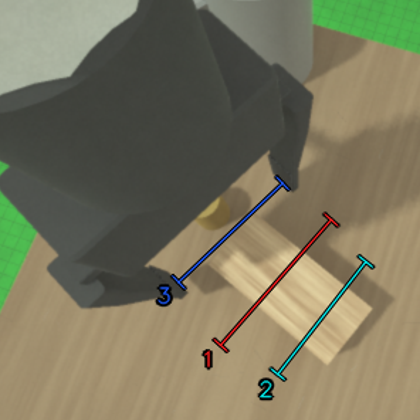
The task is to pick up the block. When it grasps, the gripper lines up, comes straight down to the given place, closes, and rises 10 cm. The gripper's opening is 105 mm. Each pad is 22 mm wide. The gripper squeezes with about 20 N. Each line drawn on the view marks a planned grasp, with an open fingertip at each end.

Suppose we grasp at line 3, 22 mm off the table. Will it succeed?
No
